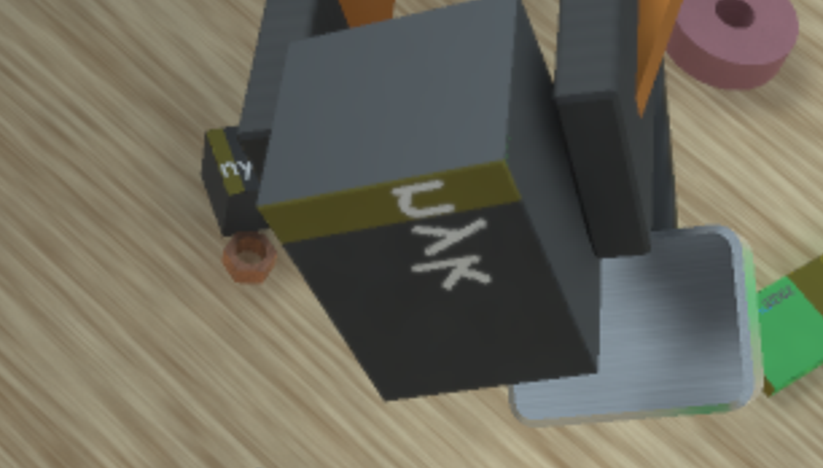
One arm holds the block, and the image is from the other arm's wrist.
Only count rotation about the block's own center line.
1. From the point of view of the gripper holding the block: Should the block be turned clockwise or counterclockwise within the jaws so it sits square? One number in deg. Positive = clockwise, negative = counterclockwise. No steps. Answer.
-5
